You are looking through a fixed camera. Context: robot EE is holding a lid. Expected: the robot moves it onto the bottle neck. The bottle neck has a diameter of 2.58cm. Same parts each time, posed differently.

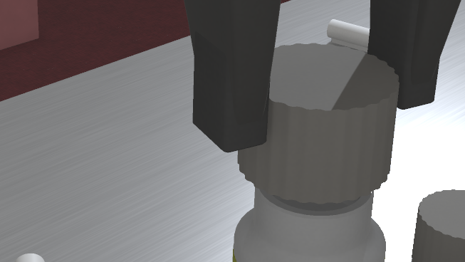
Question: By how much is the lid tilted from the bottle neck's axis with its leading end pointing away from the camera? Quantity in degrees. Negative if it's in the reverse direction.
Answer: 0
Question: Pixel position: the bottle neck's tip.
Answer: (315,184)
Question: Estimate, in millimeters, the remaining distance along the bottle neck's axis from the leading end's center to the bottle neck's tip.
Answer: 5.6 mm

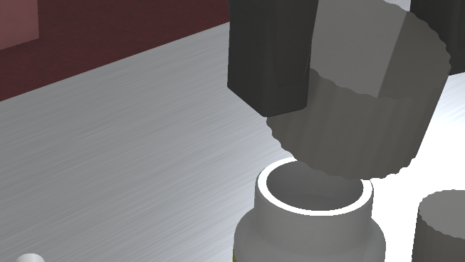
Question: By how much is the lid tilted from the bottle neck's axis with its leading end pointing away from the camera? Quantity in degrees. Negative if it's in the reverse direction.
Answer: +13
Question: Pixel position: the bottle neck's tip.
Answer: (315,184)
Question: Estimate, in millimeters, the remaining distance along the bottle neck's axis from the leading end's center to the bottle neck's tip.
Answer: 18.5 mm
